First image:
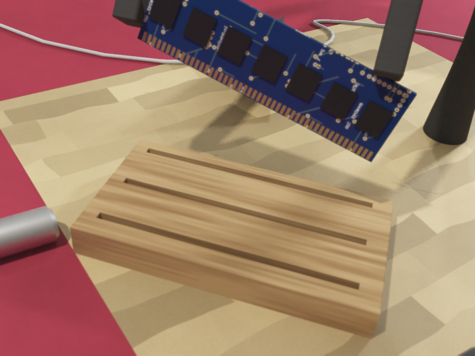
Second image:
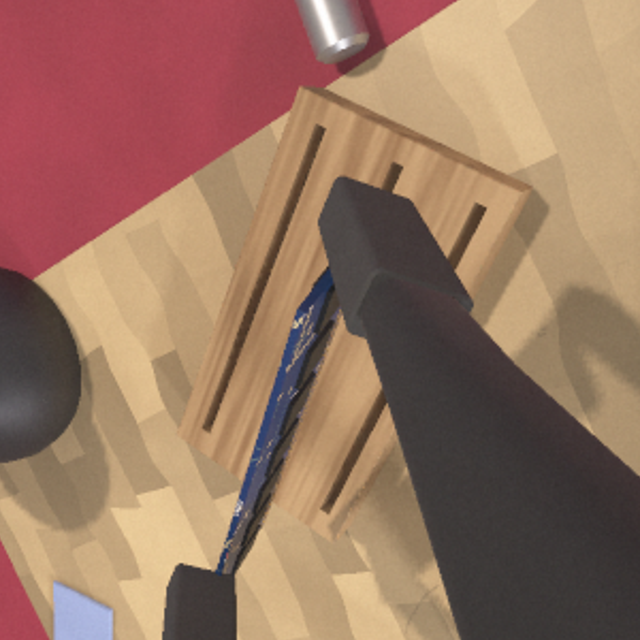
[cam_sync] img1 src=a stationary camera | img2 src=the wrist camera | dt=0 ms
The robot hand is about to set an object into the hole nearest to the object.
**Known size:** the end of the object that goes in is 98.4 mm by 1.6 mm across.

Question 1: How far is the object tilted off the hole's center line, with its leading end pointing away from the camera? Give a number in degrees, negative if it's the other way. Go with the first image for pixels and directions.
-5
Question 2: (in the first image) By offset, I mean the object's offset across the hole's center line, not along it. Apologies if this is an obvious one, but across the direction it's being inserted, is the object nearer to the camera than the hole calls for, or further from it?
nearer
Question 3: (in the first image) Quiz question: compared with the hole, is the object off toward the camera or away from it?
Toward it
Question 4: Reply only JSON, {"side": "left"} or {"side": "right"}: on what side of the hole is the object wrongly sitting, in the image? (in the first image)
{"side": "left"}
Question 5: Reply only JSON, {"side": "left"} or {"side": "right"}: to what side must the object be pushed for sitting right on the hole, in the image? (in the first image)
{"side": "right"}
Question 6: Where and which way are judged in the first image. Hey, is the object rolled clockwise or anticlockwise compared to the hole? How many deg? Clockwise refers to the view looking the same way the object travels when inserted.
Clockwise, 1 deg
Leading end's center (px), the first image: (254, 99)
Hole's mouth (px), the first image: (255, 176)
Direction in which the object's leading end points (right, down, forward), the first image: [-0.39, 0.76, 0.53]
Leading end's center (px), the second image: (305, 402)
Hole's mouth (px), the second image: (393, 377)
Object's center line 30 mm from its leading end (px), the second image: (243, 493)
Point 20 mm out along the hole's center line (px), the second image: (364, 400)
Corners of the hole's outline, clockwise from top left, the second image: (473, 206), (485, 212), (330, 512), (321, 506)
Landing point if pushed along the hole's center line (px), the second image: (374, 354)
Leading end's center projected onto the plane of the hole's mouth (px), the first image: (244, 185)
